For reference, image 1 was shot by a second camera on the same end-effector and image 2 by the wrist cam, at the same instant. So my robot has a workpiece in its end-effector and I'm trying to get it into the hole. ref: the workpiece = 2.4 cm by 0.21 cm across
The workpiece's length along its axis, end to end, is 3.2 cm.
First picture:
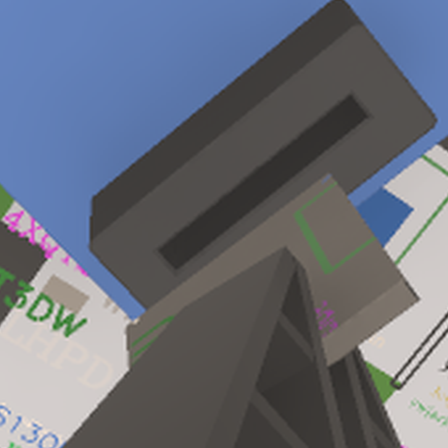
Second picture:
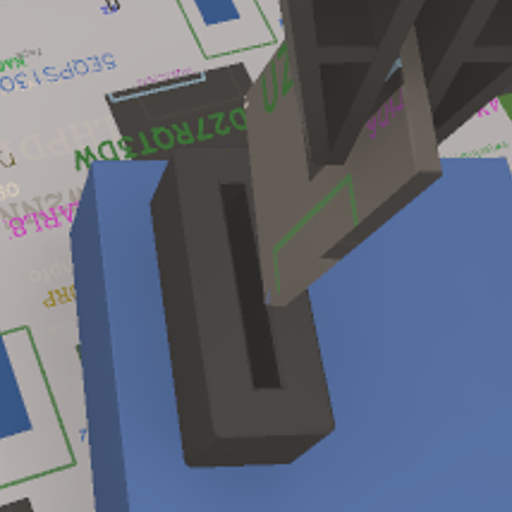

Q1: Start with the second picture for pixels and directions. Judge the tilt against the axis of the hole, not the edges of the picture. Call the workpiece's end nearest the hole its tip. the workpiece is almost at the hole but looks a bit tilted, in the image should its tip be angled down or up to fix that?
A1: its tip should be angled down.
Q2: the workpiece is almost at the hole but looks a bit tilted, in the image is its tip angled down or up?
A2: its tip is angled up.
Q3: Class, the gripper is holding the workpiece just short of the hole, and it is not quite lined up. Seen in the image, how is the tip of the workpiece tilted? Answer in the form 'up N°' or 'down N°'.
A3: up 4°
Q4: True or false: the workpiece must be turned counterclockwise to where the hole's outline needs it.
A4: True
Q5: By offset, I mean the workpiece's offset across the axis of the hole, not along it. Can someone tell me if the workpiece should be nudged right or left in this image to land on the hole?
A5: It should be nudged right.
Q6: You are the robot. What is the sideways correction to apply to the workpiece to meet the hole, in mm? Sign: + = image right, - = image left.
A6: +0.9 mm
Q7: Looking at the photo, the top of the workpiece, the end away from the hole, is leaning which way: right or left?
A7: right
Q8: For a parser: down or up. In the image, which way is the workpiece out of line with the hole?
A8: up
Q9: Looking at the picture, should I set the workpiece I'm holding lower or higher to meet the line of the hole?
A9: lower
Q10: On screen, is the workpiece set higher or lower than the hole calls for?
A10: higher
